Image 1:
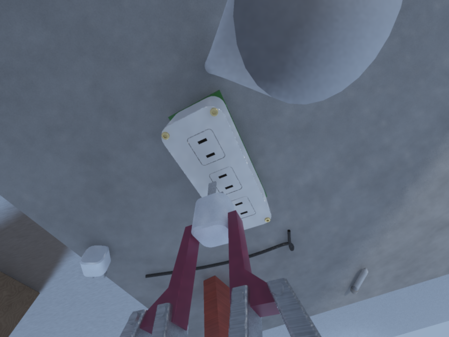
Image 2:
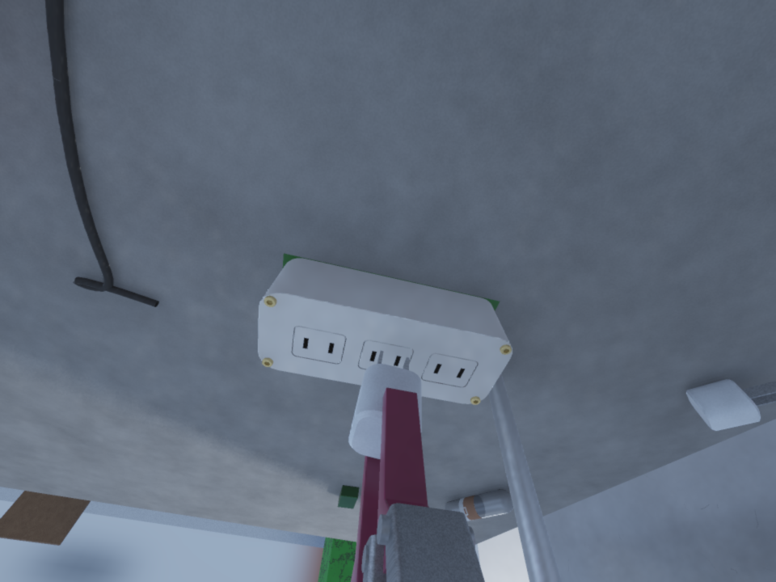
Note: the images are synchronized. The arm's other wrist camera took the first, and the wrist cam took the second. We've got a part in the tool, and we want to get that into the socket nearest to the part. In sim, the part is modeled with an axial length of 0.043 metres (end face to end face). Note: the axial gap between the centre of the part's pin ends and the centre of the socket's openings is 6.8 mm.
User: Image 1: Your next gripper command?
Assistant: Tilt the part's back end 5° toward the camera, pivoting on its tip. Shift the part 0.8 cm right and 0.1 cm toward the camera. Then slide it straight in.

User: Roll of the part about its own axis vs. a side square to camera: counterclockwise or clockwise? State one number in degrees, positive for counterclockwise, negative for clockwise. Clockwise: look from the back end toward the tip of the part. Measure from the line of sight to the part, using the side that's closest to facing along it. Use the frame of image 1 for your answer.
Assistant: 29
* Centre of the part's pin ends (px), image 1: (216, 187)
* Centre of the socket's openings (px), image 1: (225, 181)
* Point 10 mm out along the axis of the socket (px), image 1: (226, 189)
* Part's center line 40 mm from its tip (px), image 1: (214, 231)
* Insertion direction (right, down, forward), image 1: [0.00, -0.53, 0.85]
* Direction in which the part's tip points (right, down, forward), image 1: [-0.01, -0.61, 0.79]
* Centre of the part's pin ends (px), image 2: (393, 358)
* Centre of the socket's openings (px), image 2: (385, 358)
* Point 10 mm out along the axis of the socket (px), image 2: (384, 373)
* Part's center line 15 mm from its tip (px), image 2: (390, 381)
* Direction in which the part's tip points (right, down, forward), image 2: [0.10, -0.48, 0.87]
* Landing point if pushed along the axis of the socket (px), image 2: (393, 348)
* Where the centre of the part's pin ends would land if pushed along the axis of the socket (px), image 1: (216, 182)
